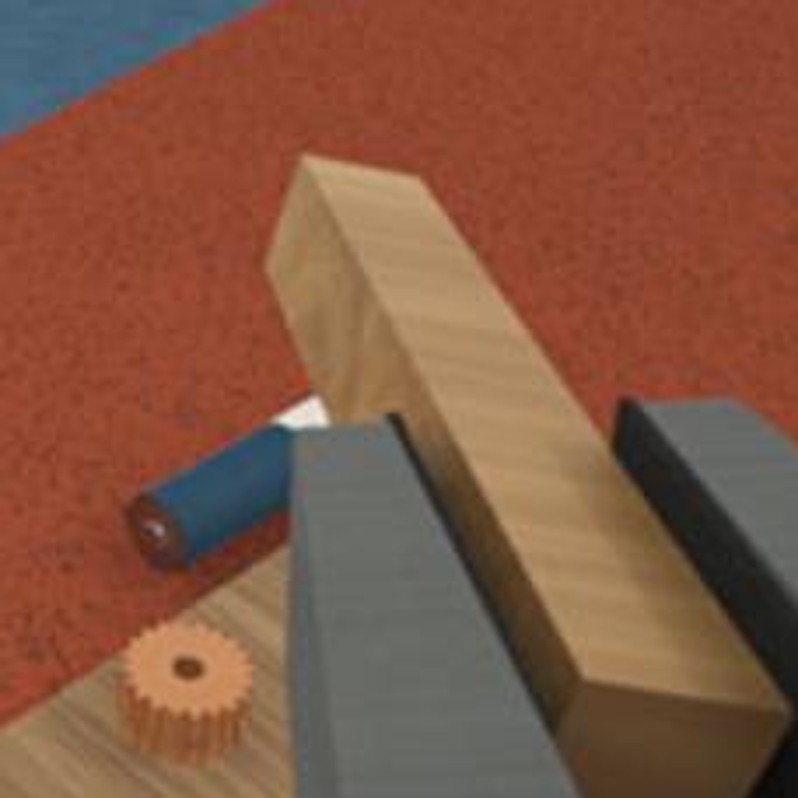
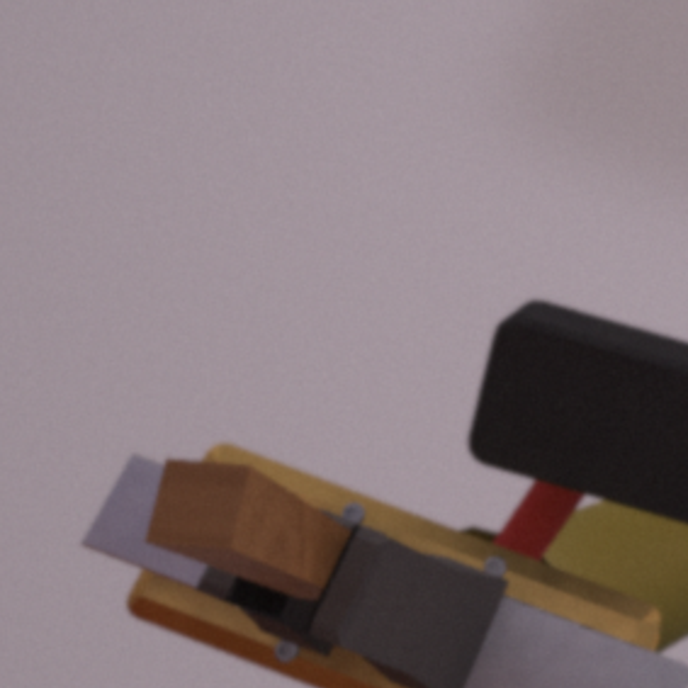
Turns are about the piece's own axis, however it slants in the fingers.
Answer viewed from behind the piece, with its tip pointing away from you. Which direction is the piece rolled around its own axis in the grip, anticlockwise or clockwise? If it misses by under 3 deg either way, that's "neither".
clockwise
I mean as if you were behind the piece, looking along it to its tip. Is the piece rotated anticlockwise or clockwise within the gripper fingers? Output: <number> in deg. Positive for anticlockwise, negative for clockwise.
-16
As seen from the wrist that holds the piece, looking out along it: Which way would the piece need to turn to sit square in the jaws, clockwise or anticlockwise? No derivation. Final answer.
anticlockwise
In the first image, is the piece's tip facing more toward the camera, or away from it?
away
